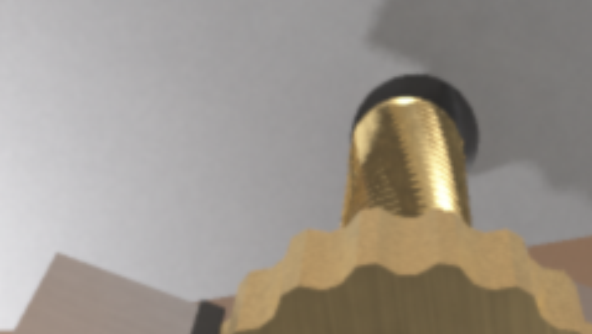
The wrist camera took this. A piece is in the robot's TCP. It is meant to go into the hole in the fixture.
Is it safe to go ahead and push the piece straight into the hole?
Not yet. Swing the piece's tail end 4° to the right and 9° toward the top of the picture, pivoting on its tip. Shift the piece 1.0 mm to the right and 0.6 mm toward the top of the picture. Then push it straight in.
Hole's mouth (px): x=415, y=139
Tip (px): x=406, y=151
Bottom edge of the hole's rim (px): x=415, y=203
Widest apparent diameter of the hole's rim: 130 px
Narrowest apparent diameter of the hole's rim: 127 px
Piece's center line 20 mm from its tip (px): x=406, y=233
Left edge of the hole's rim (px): x=350, y=140
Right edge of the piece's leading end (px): x=461, y=152
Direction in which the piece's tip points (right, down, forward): [-0.01, -0.46, 0.89]
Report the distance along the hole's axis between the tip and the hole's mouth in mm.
Can't tell exactly from nearly end-on: probably 0 to 15 mm. A side view would settle it.
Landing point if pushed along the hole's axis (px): x=403, y=145
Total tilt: 10°
